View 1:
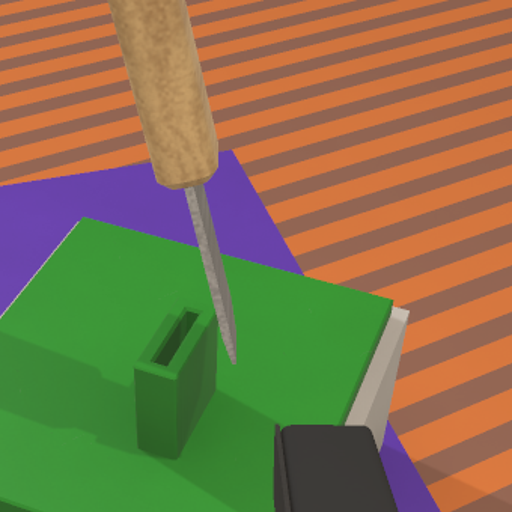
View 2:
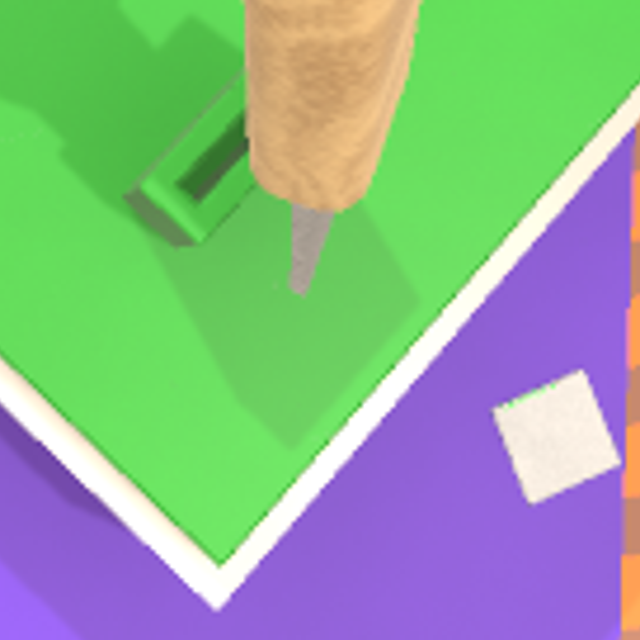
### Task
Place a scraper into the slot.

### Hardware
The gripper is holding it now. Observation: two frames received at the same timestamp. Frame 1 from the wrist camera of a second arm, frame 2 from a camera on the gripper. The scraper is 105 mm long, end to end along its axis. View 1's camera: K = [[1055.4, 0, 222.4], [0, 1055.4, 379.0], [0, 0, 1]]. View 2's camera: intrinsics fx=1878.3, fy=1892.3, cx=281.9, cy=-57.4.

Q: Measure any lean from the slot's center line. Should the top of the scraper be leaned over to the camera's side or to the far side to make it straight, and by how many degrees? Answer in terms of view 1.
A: To the camera's side, 12.0 degrees.
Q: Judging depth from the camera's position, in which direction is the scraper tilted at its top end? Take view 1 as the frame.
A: Away from the camera's position
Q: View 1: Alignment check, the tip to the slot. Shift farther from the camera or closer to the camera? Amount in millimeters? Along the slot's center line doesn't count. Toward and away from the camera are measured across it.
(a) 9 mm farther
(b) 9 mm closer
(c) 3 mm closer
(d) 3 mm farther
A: a
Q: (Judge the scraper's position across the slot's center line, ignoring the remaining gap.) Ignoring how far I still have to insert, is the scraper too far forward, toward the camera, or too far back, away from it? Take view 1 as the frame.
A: It's too far forward.
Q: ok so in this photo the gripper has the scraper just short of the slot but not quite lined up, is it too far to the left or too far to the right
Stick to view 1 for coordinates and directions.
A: too far to the right
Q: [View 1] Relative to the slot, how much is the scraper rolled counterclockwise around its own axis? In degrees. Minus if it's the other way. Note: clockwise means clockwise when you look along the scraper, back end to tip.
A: 22.3
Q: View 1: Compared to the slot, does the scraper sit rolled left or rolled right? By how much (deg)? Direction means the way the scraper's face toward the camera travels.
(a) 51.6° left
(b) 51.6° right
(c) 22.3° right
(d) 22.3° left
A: c
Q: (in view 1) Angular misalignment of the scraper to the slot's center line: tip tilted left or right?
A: Right
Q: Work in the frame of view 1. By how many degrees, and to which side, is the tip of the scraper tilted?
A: 13.9° to the right
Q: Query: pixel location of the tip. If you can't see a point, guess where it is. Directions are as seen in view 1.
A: (234, 347)
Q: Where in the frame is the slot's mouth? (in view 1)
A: (177, 335)
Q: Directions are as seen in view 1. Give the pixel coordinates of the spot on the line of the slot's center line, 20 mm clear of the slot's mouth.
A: (177, 271)
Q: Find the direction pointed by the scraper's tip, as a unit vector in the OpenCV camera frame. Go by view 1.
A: [0.21, 0.81, 0.54]
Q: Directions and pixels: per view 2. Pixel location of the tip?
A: (320, 241)
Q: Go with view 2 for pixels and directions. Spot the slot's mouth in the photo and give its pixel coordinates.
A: (242, 137)
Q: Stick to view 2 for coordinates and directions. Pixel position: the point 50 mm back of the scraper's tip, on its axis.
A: (331, 95)
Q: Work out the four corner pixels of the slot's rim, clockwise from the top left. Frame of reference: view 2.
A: (284, 73), (303, 91), (199, 204), (180, 185)
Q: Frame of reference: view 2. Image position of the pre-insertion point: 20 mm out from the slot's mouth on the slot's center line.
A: (265, 125)
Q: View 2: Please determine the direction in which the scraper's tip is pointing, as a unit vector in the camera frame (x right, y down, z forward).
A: [0.00, 0.44, 0.90]
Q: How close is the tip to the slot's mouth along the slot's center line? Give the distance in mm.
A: 5 mm
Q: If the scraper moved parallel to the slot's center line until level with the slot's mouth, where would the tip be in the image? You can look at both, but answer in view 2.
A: (313, 242)
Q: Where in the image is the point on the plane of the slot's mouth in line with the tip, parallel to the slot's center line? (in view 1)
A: (233, 362)
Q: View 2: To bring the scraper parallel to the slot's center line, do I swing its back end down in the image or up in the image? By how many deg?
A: Down, 16.0°
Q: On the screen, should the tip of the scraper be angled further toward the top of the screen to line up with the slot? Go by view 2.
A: Yes
